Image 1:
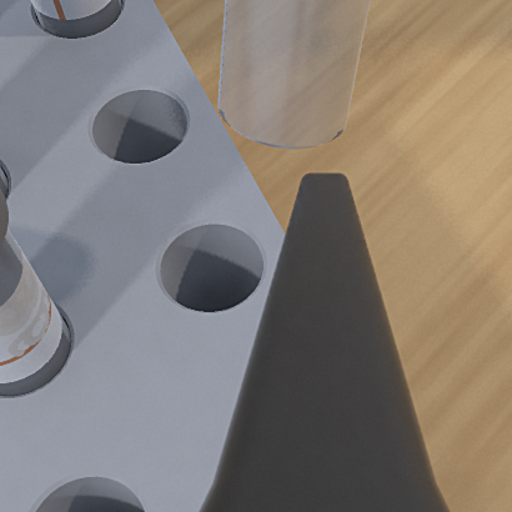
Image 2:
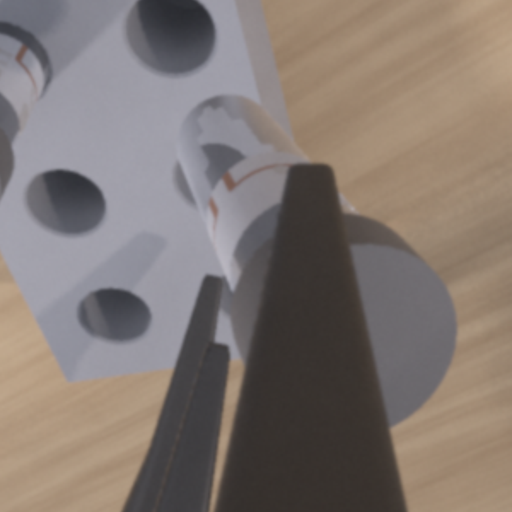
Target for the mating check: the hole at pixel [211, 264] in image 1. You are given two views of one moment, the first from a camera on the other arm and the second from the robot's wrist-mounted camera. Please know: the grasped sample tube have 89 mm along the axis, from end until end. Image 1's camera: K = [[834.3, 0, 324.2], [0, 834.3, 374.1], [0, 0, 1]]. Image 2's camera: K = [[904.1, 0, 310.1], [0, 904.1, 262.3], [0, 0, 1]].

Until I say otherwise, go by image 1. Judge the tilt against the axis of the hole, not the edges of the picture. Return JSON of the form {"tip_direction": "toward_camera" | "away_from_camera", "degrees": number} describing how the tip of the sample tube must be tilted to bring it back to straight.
{"tip_direction": "away_from_camera", "degrees": 17}
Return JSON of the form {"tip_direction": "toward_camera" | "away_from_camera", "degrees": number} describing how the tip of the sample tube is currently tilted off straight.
{"tip_direction": "toward_camera", "degrees": 17}
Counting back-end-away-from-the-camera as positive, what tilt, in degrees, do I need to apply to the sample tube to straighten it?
-17 degrees
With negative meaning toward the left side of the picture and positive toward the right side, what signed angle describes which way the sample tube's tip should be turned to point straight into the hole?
+12°
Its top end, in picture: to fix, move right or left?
left
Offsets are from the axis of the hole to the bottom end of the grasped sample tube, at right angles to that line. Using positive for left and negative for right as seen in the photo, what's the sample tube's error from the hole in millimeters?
-16 mm
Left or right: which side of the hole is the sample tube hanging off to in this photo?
right
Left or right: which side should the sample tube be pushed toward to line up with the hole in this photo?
left
